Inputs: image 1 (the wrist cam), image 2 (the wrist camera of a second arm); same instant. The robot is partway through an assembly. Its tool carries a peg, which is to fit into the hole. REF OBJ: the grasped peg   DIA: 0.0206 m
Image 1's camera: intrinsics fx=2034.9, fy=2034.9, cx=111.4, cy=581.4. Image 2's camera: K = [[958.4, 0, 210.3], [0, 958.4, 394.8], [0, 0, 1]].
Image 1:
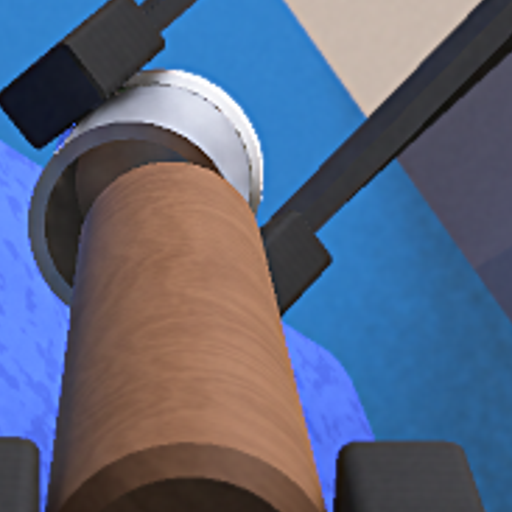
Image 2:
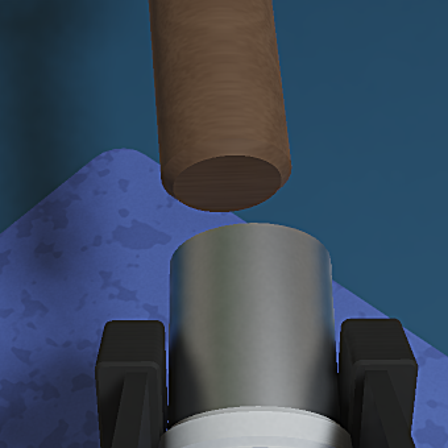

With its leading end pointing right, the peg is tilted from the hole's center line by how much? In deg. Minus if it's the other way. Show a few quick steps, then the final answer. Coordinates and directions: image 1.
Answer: Leading end at (169, 249)
50 mm back along its center line: (176, 377)
If it were straight, that would be at (118, 371)
The difference has a component of 57.7 px right
At about 11.03 px/mm, that's 57.7 / 11.03 = 5.2 mm
Its back end leans asin(5.2 / 50) = 6° that way, so its leading end points left
So: -6
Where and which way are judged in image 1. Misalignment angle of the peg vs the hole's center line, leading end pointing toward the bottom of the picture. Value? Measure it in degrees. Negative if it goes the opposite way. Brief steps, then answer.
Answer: Leading end at (169, 249)
50 mm back along its center line: (176, 377)
If it were straight, that would be at (118, 371)
The difference has a component of 4.5 px toward the bottom of the picture
At about 10.7 px/mm, that's 4.5 / 10.7 = 0.4 mm
Its back end leans asin(0.4 / 50) = 0° that way
So: 0
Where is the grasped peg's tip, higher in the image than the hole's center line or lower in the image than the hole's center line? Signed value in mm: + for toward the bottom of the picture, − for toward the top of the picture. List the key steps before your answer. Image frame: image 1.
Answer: Leading end at (169, 249), hole at (131, 227)
Gap along the axis ≈ 12.0 mm
Pushed straight in, it lands at (179, 227)
Its miss has a component of 1.5 px toward the top of the picture
Scale that way ≈ 8.37 px/mm
Offset = 1.5 / 8.37 = 0.2 mm
So: -0.2
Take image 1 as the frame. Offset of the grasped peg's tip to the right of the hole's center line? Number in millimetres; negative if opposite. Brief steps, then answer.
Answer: Leading end at (169, 249), hole at (131, 227)
Gap along the axis ≈ 12.0 mm
Pushed straight in, it lands at (179, 227)
Its miss has a component of 47.7 px right
Scale that way ≈ 8.4 px/mm
Offset = 47.7 / 8.4 = 5.7 mm
So: 5.7
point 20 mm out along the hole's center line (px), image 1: (111, 266)
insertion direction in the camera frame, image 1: [0.12, -0.37, 0.92]
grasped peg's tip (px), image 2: (227, 185)
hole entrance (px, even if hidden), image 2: (250, 266)
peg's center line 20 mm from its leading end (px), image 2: (217, 77)
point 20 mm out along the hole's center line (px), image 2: (247, 160)
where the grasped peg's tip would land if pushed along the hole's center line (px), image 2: (228, 251)
